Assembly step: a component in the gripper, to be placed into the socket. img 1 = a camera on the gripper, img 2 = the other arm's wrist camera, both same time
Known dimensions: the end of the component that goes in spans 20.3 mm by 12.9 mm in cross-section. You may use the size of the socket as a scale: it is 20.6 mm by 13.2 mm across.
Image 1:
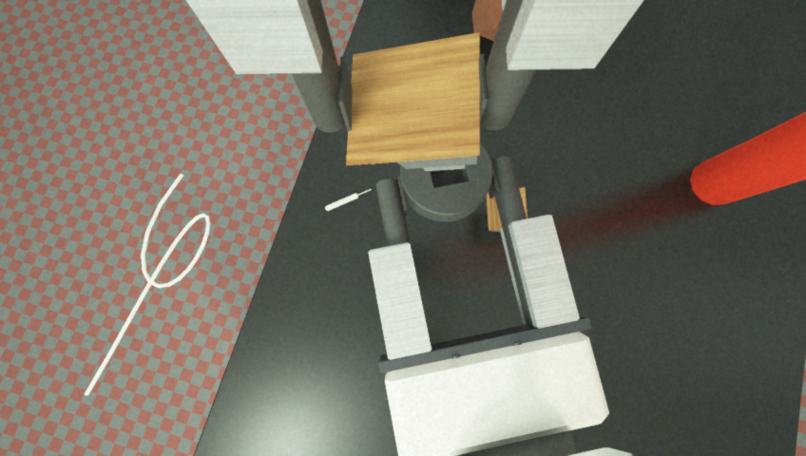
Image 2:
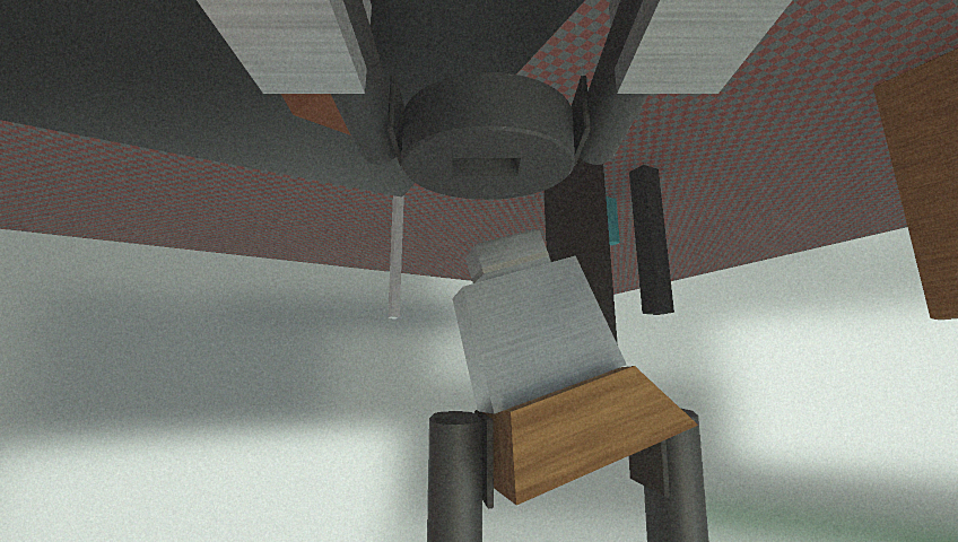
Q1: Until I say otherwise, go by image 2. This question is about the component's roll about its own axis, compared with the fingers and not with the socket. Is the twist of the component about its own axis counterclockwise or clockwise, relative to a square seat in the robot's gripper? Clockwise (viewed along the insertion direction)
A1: Clockwise
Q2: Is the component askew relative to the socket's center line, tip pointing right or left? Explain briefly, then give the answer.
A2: Tip at [500, 242]
50 mm back along its center line: [557, 409]
If it were straight, that would be at [502, 418]
The difference has a component of 55.2 px right
At about 3.62 px/mm, that's 55.2 / 3.62 = 15.2 mm
Its tail end leans asin(15.2 / 50) = 18° that way, so its tip points left
Answer: Left
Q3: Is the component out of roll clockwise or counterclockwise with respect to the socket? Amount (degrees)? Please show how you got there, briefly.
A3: Across its tip, its midline runs from [470, 250] to [529, 235]
Matched to the socket, that would run from [470, 252] to [531, 233]
So it's rolled about 14° clockwise
Answer: Clockwise, 14°
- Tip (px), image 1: [445, 158]
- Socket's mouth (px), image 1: [448, 174]
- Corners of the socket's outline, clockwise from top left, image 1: [428, 167], [463, 160], [468, 181], [433, 188]
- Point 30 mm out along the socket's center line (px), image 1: [455, 151]
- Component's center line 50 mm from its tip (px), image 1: [419, 114]
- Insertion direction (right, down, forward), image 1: [0.01, 0.24, 0.97]
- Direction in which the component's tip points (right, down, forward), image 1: [0.31, 0.17, 0.94]
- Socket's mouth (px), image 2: [485, 167]
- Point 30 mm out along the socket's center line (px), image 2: [485, 263]
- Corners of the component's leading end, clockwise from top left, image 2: [475, 243], [537, 228], [523, 242], [466, 256]
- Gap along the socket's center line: 23.9 mm
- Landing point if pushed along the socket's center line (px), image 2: [500, 167]
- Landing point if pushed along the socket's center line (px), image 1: [441, 175]
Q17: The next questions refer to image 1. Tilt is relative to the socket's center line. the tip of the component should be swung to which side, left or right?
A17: left
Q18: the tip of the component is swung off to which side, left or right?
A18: right
